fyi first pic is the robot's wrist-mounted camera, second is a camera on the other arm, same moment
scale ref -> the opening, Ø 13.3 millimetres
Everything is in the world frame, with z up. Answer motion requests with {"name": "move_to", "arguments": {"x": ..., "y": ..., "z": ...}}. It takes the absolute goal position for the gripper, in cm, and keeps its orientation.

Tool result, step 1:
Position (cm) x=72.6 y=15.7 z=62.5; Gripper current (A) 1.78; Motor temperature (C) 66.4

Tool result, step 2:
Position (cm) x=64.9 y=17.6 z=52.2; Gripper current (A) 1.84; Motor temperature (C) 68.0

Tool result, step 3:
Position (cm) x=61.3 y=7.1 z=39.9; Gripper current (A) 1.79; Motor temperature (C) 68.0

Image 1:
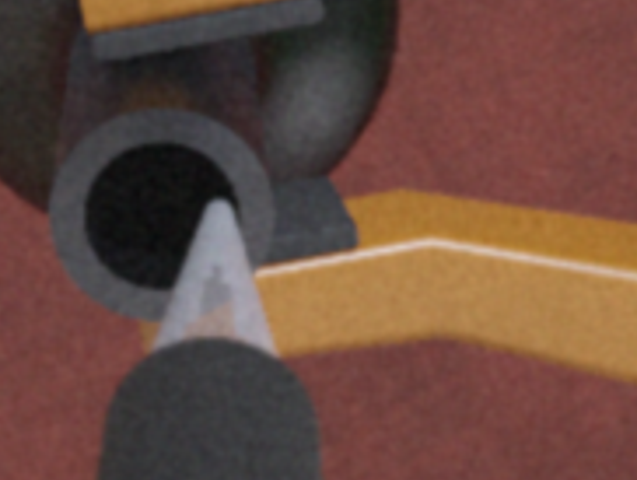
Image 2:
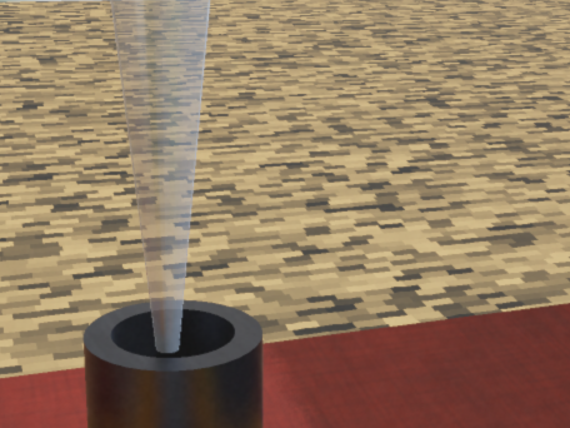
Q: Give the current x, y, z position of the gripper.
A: x=61.3 y=7.1 z=39.9
